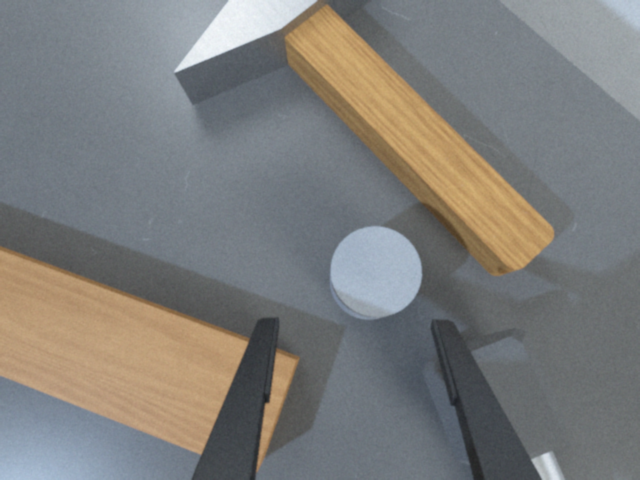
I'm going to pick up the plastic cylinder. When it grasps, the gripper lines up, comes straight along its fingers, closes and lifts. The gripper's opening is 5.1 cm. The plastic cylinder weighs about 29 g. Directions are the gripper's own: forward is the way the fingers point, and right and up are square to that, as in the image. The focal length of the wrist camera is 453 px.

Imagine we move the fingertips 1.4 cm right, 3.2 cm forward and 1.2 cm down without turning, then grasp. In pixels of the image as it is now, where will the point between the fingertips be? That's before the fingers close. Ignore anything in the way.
(383, 289)

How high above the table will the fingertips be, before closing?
2.2 cm

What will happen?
It's held firmly, and lifts cleanly.

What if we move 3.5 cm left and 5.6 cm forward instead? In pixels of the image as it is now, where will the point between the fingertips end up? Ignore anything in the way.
(270, 232)

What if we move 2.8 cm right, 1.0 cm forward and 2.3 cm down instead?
(424, 348)

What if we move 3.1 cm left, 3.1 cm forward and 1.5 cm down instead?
(274, 295)

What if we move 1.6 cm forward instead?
(352, 291)

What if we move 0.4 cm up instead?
(355, 312)

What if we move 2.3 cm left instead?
(287, 321)

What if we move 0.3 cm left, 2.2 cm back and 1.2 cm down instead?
(347, 401)

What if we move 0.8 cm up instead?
(356, 303)
